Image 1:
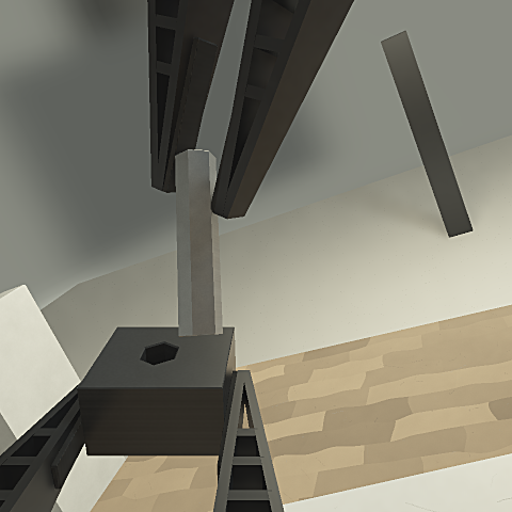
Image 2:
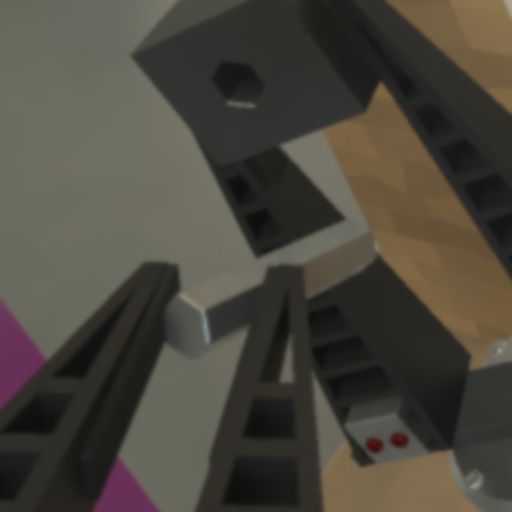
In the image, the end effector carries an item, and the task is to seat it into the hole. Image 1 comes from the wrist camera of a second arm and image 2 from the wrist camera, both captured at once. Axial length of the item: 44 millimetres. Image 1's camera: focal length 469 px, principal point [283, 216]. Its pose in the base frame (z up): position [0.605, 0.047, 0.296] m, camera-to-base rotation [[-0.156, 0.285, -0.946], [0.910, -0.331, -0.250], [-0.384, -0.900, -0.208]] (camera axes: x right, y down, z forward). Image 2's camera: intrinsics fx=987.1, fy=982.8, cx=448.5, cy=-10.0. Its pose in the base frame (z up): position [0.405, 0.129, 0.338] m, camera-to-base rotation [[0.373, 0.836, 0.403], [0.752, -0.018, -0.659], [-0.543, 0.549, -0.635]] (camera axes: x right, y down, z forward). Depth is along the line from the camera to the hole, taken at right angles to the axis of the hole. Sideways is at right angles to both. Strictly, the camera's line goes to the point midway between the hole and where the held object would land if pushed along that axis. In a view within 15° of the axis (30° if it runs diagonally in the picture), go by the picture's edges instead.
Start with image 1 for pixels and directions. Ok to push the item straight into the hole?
No. Tilt the item's back end 3° left and 30° towards the camera, pivoting on its leading end. Turn it 10° counterclockwise, as seen from its back end. Shift the item 11.1 mm left and 33.3 mm away from the camera. Then slide it straight in.
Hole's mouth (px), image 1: [159, 352]
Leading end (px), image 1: [201, 335]
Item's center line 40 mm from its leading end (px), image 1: [196, 172]
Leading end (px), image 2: [355, 244]
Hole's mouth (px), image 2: [237, 84]
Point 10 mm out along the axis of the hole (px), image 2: [218, 113]
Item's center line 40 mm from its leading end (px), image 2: [204, 317]
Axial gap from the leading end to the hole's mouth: 23.9 mm
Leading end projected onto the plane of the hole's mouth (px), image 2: [388, 162]
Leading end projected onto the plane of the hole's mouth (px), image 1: [206, 420]

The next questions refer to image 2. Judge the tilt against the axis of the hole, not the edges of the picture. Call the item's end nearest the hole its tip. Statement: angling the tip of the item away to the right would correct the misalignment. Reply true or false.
false

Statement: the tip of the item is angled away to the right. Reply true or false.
true
